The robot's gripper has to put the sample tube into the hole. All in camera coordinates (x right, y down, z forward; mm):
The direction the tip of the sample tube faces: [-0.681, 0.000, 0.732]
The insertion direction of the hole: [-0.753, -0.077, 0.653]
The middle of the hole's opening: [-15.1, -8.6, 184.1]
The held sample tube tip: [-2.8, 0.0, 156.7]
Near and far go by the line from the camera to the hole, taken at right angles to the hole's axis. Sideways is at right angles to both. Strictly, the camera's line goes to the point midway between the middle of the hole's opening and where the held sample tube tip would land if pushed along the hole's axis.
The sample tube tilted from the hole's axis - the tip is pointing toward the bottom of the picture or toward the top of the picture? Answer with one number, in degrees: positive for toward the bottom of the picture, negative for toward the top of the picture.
4
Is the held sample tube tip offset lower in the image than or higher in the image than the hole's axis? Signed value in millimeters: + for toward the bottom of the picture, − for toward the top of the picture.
7
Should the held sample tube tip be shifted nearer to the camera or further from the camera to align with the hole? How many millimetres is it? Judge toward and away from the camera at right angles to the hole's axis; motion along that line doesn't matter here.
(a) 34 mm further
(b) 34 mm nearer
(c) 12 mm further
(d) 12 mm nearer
c
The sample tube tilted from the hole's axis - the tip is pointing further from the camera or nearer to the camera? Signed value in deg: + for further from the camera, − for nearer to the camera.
6
